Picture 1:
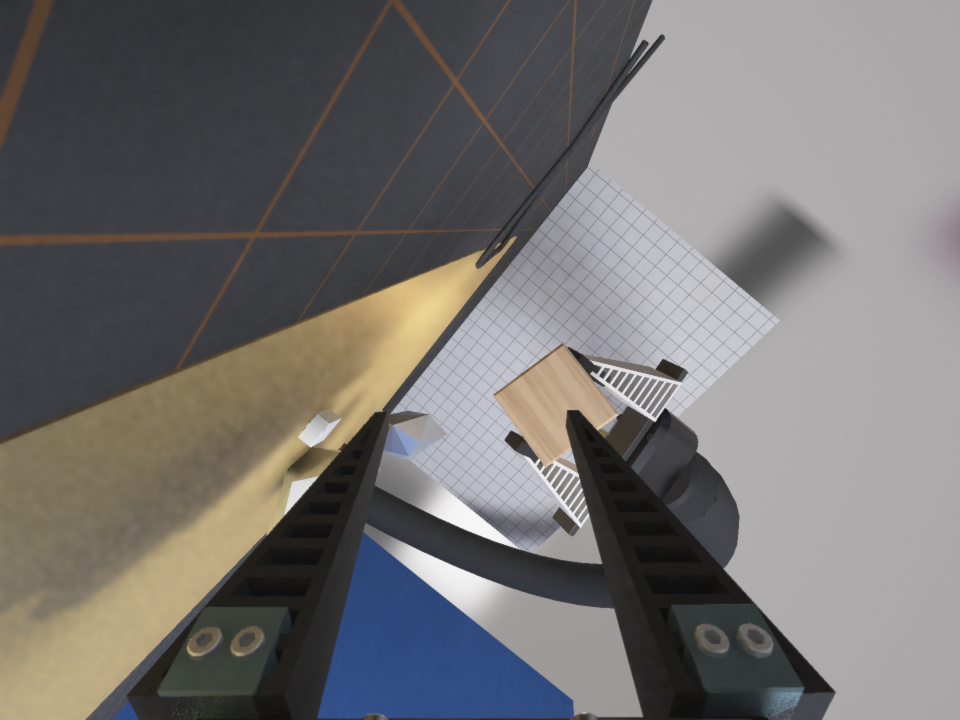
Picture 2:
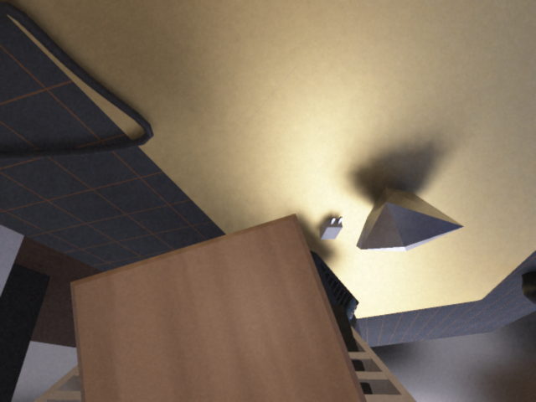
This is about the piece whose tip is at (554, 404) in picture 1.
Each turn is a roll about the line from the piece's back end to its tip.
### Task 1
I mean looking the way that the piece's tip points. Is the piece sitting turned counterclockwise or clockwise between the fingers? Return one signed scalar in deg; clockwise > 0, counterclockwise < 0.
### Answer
-18.9
